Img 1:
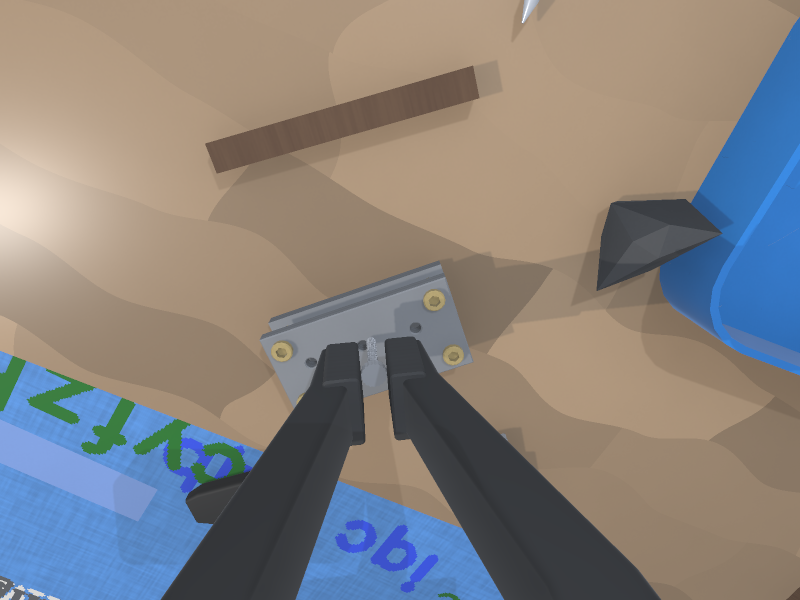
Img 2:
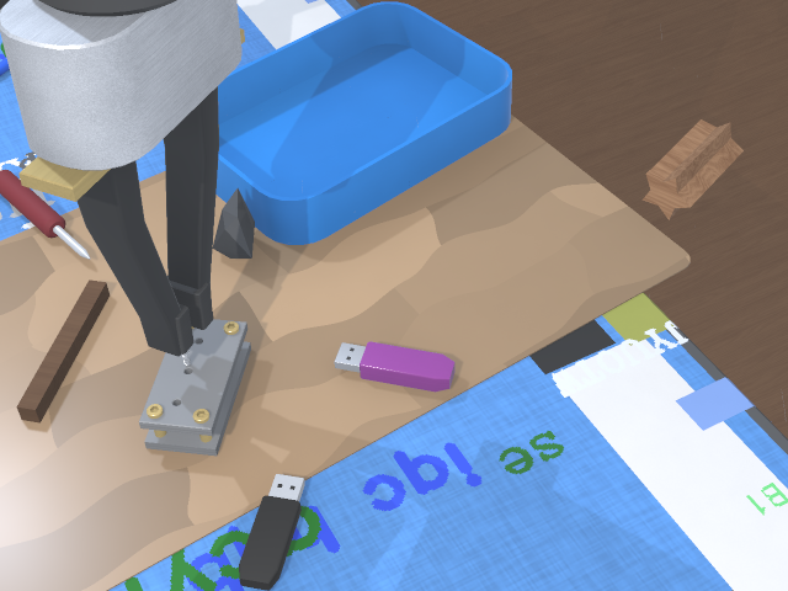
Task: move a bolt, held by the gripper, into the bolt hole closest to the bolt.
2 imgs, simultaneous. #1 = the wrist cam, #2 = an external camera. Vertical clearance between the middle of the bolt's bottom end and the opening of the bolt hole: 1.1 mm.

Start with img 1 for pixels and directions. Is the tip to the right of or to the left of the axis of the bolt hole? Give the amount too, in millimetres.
2 mm right
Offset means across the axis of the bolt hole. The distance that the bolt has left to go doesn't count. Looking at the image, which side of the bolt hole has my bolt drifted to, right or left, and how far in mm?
Right, 2 mm
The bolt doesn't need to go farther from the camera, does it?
Yes, it does.
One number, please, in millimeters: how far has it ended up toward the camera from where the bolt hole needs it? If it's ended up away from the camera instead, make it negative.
+2 mm
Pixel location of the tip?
(371, 341)
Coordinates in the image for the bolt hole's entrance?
(363, 346)
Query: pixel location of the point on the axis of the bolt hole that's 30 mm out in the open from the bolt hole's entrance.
(359, 397)
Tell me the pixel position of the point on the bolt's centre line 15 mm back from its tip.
(373, 363)
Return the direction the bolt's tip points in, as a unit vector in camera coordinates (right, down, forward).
[-0.10, -0.35, 0.93]
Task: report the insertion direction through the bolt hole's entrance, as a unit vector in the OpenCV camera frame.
[-0.04, -0.35, 0.93]
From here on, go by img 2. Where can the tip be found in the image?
(187, 363)
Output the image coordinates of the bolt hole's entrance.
(188, 370)
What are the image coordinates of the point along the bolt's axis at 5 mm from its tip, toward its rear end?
(185, 355)
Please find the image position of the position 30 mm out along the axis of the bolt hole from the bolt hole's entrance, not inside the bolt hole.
(177, 322)
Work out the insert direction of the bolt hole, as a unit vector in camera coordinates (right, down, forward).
[0.03, 0.70, 0.71]
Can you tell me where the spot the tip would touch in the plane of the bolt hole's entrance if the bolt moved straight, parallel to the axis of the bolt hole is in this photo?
(187, 365)
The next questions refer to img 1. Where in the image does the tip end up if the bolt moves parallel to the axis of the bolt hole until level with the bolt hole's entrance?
(371, 339)
